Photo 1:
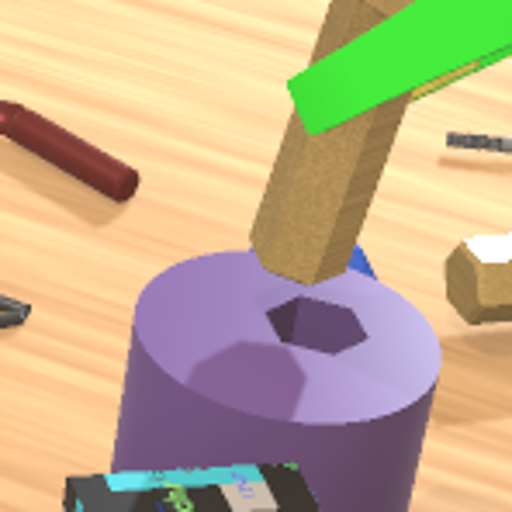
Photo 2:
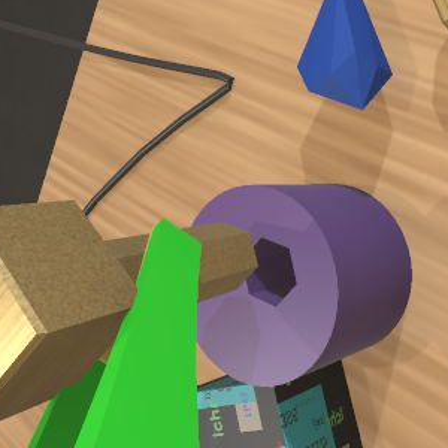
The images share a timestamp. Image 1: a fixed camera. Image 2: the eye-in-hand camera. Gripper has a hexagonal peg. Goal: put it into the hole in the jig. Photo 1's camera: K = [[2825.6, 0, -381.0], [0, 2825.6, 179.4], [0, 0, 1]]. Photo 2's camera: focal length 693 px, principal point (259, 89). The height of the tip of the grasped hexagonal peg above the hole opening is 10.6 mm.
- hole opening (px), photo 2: (268, 271)
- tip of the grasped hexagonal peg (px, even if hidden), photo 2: (231, 254)
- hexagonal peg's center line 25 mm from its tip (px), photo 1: (333, 152)
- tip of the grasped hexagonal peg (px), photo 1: (294, 260)
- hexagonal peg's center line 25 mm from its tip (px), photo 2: (180, 267)
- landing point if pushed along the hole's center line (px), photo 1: (286, 306)
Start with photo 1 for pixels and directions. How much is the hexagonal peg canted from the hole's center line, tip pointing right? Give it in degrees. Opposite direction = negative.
-8
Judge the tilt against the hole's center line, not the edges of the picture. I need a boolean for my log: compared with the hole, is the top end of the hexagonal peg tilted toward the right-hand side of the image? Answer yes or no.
yes
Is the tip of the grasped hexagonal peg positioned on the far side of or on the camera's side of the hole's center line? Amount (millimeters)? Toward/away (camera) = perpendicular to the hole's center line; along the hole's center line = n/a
4.4 mm to the far side
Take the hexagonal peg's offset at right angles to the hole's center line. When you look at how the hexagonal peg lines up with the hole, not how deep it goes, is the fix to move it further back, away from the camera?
No
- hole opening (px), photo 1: (316, 325)
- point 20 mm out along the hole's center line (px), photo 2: (225, 279)
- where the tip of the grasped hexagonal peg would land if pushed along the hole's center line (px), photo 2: (253, 251)
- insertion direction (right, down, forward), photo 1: [-0.03, 0.85, 0.53]
